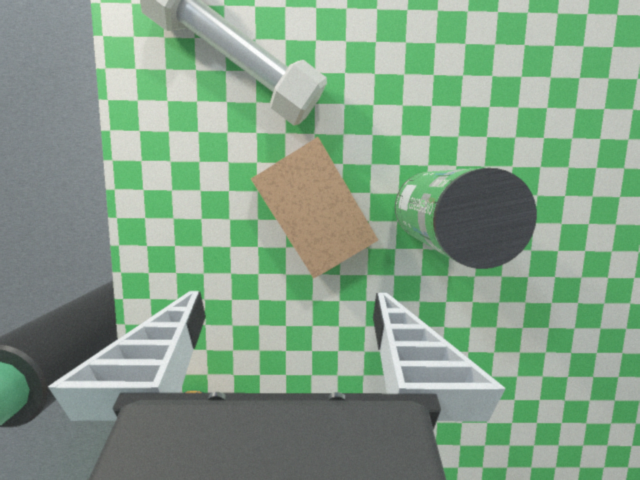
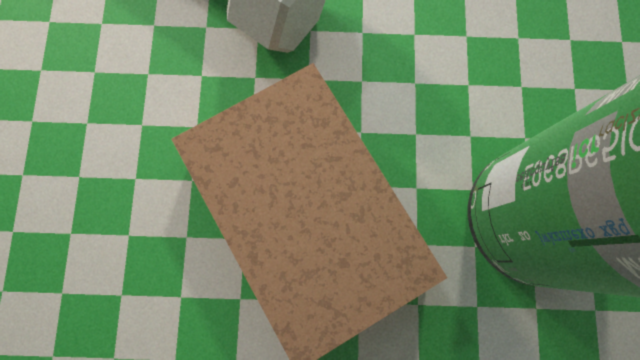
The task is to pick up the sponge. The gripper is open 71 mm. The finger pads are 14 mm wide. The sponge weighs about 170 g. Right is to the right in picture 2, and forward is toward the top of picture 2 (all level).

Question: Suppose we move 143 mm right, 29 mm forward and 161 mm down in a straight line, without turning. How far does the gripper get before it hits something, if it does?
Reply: About 115 mm
